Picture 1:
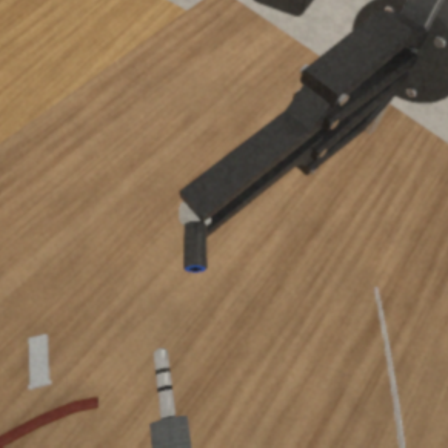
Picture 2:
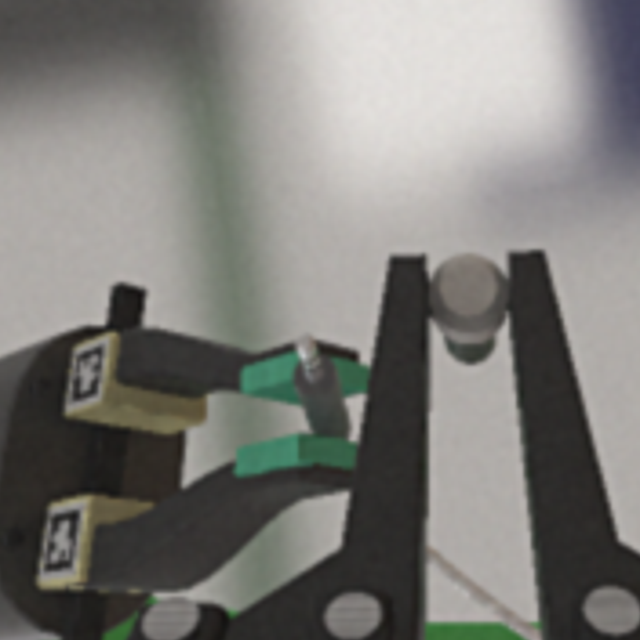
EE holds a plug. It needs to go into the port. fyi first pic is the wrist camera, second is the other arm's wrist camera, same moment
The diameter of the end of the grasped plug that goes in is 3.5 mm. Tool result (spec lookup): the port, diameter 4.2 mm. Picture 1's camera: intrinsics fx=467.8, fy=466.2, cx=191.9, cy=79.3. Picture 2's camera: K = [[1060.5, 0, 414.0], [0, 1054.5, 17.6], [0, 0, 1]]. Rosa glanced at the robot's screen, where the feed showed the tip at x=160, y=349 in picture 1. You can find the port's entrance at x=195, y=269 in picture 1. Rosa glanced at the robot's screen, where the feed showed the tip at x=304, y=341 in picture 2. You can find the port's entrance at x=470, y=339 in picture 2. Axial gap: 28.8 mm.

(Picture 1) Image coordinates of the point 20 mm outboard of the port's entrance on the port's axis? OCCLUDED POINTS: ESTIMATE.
x=195, y=336
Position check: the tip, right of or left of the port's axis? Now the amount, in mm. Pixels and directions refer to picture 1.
left, 9 mm
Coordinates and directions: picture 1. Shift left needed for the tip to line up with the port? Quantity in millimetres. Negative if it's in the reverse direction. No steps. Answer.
-9
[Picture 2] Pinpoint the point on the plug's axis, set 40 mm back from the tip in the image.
x=331, y=428
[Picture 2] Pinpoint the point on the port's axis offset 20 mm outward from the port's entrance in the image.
x=471, y=372
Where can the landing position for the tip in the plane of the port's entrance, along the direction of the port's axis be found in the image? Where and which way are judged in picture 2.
x=278, y=290
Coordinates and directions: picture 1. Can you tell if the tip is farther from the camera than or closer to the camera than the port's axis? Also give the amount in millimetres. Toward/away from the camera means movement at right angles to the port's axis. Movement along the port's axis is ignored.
closer, 30 mm
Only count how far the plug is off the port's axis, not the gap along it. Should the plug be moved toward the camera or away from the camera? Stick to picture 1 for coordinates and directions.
away from the camera
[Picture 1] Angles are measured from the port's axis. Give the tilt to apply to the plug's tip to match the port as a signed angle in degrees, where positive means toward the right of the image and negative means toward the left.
+10°
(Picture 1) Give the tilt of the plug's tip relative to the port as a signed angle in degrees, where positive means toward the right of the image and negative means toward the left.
-10°
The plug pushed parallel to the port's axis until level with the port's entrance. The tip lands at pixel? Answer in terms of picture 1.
x=164, y=232
